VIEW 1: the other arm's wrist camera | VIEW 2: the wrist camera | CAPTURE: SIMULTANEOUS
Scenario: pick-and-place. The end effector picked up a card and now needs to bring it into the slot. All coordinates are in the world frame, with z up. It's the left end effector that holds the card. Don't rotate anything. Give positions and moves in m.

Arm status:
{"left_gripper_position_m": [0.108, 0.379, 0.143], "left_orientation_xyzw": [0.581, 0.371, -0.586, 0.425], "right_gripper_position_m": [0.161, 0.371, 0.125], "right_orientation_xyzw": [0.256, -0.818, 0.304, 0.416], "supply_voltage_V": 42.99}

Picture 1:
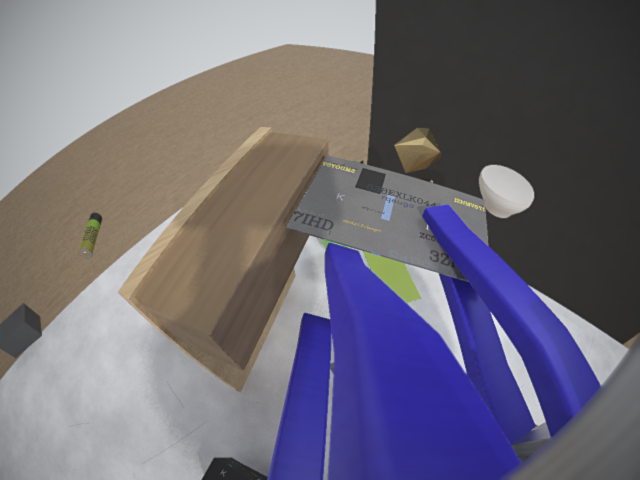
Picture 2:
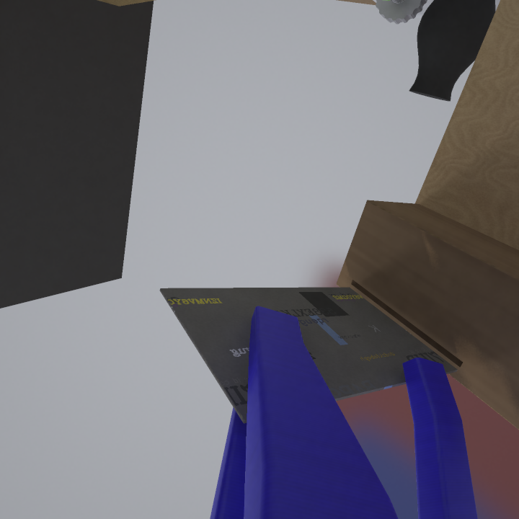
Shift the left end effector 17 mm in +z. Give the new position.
[0.108, 0.379, 0.160]
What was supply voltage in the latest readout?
42.99 V
